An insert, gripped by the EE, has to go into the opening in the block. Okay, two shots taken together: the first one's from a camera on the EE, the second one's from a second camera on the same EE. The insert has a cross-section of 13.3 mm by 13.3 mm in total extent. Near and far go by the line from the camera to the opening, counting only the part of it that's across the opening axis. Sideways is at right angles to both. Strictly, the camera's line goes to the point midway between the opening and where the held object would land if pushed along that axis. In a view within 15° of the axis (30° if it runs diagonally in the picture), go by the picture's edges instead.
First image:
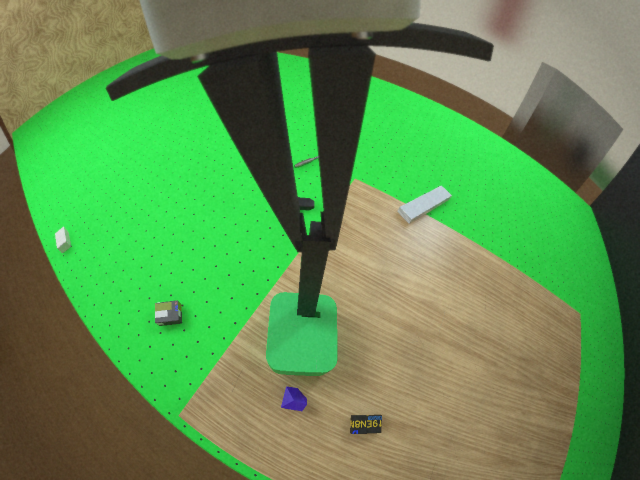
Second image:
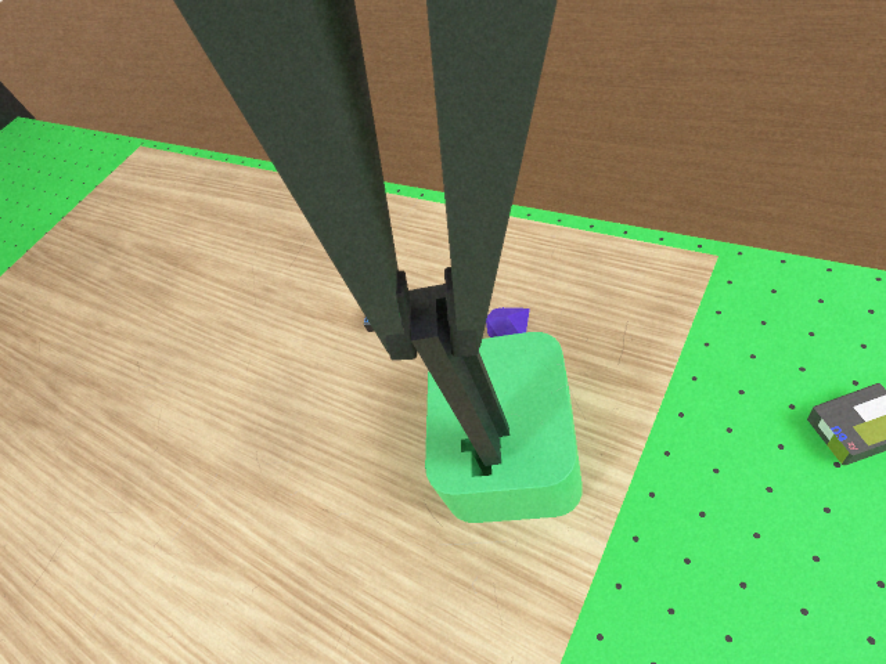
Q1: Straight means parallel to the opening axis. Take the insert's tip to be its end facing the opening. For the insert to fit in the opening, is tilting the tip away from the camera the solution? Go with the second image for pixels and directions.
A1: No
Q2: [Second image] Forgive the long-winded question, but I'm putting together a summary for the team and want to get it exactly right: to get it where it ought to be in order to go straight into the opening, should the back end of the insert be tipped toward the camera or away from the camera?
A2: Away
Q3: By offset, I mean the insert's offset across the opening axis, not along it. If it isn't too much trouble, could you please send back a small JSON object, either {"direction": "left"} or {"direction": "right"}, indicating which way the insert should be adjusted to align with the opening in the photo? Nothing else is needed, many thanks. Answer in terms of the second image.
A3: {"direction": "left"}
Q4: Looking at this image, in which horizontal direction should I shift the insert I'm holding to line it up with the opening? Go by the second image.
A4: To the left.
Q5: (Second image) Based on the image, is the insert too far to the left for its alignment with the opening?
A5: No
